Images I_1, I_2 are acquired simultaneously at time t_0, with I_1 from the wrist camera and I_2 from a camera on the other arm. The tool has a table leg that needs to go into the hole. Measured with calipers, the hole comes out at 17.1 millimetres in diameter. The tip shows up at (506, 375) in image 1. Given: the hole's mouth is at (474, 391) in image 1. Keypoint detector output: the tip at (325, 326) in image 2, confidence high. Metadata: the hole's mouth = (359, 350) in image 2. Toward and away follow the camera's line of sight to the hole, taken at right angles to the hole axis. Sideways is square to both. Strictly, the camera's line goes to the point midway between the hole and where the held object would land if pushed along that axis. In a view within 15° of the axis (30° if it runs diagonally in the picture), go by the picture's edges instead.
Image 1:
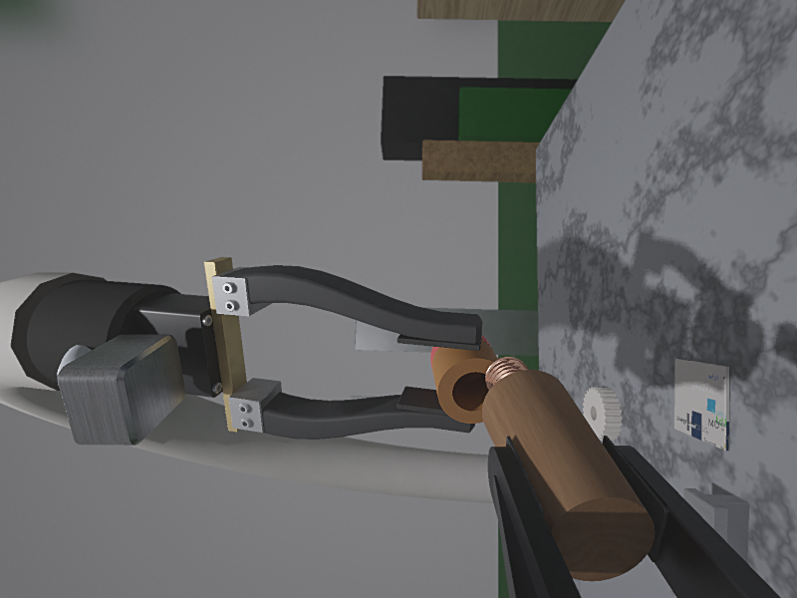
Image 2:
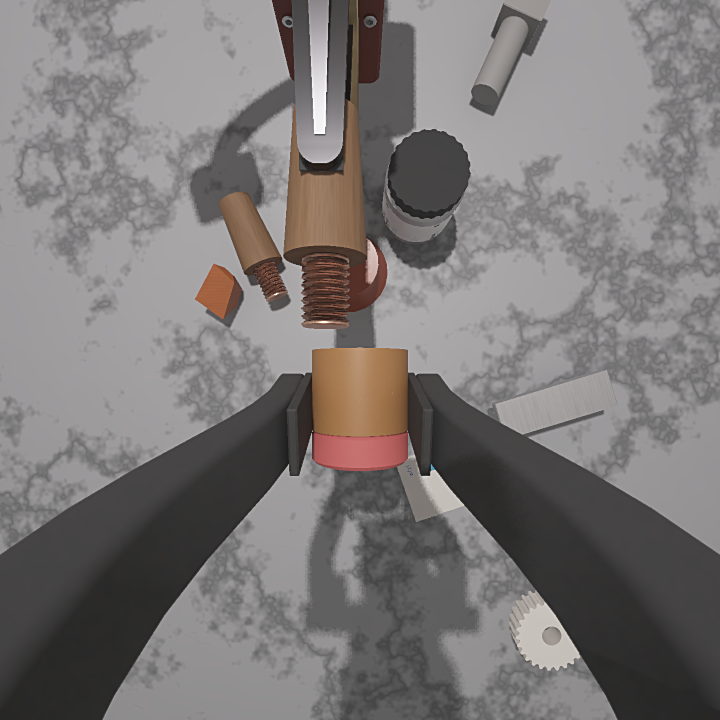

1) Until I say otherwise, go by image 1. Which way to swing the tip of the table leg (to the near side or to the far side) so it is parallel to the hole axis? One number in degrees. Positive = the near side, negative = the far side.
0.0
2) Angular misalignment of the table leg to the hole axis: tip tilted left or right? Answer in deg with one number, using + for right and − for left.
0.0
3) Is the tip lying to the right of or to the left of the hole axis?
right
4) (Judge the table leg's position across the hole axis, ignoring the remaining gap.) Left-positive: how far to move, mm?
13.4 mm
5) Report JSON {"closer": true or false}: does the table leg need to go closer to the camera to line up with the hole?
{"closer": false}
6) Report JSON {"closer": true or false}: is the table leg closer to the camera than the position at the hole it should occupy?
{"closer": true}
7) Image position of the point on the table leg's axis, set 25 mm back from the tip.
(528, 414)
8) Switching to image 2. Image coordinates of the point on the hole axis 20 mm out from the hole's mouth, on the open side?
(359, 283)
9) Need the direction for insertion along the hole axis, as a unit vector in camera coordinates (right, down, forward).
[0.00, 1.00, -0.02]
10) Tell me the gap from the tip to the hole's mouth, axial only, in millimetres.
8.0
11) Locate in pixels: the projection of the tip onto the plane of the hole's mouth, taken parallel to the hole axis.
(325, 351)
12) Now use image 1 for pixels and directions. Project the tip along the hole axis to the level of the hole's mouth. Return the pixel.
(500, 365)
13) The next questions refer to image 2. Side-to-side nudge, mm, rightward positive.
10.7 mm
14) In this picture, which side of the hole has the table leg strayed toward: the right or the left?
It has strayed toward the left.
